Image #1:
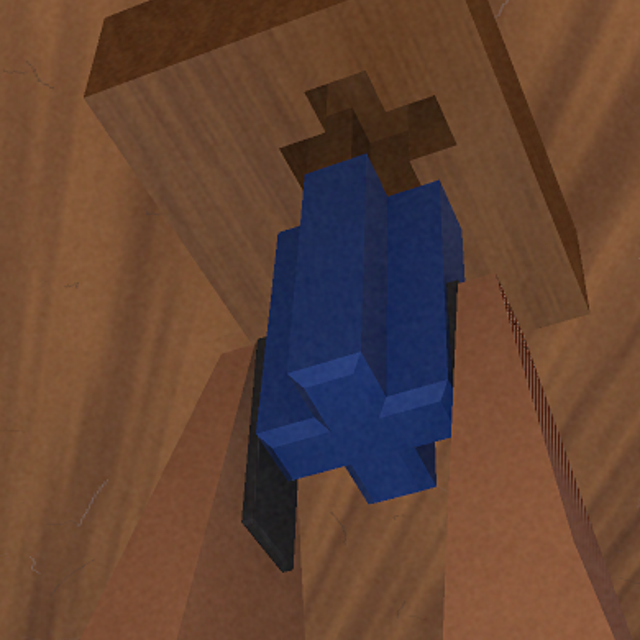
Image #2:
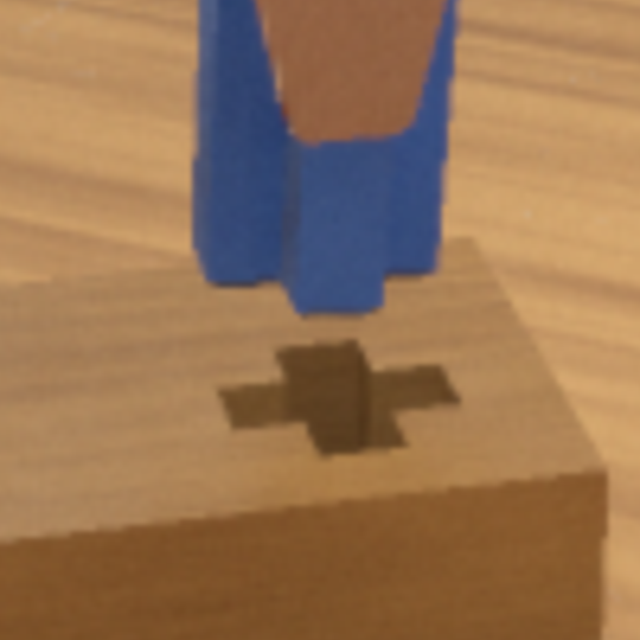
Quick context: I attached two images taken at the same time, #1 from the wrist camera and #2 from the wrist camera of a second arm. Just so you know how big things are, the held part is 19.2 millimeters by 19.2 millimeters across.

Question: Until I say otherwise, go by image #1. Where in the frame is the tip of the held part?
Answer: (369, 224)
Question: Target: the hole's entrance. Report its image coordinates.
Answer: (367, 146)
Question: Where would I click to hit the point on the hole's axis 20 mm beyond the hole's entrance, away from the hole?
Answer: (367, 261)
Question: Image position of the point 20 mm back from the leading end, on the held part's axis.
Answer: (367, 344)
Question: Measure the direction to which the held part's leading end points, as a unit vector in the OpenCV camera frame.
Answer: [0.01, -0.69, 0.72]
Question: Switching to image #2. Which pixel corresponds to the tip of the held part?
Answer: (313, 270)
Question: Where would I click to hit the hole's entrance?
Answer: (338, 396)
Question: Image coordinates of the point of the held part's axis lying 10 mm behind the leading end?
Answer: (319, 158)
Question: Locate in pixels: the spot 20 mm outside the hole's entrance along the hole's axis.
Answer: (336, 178)
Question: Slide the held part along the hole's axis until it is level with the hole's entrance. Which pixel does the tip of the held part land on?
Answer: (314, 396)
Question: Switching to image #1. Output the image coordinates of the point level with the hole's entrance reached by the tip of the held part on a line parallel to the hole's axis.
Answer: (370, 160)
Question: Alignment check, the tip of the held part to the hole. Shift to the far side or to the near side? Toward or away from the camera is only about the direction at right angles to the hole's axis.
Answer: near side
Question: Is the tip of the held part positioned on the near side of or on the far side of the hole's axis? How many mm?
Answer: 2 mm to the far side
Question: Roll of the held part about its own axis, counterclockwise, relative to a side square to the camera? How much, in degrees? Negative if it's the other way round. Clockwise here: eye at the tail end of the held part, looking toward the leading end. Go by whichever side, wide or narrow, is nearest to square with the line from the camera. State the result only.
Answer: 23.5
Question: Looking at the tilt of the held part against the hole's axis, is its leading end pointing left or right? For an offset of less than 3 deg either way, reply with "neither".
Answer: neither
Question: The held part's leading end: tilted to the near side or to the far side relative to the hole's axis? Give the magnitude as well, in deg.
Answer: 3.5 deg to the far side
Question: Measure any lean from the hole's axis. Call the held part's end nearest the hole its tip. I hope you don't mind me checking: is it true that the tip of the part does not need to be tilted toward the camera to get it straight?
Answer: No
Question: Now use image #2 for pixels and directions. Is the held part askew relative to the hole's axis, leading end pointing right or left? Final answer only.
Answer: left
